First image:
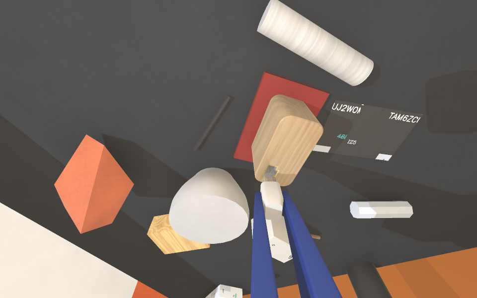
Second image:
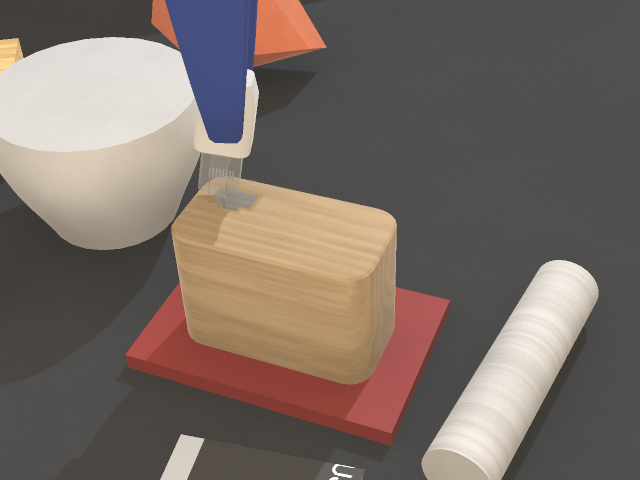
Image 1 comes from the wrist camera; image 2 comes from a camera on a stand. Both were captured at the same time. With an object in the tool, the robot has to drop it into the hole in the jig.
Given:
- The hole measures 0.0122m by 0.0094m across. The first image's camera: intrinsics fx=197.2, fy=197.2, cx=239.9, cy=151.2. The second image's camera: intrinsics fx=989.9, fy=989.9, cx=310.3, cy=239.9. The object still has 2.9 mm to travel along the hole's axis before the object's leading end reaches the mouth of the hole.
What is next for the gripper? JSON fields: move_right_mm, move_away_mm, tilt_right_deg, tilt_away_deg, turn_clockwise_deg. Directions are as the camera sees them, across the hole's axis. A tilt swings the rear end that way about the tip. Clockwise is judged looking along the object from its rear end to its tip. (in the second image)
{"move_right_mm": 4.6, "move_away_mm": -2.6, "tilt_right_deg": -11, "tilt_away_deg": 0, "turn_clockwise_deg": 18}
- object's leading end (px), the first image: (267, 179)
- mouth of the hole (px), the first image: (269, 171)
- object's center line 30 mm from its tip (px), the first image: (272, 204)
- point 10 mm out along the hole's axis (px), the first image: (271, 180)
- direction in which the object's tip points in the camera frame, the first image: [0.03, -0.42, 0.91]
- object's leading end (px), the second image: (219, 186)
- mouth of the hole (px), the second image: (236, 198)
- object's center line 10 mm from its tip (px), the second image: (222, 158)
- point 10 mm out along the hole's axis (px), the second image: (233, 170)
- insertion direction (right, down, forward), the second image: [0.04, 0.77, 0.64]
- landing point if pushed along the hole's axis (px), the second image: (220, 194)
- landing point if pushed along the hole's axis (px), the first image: (267, 176)
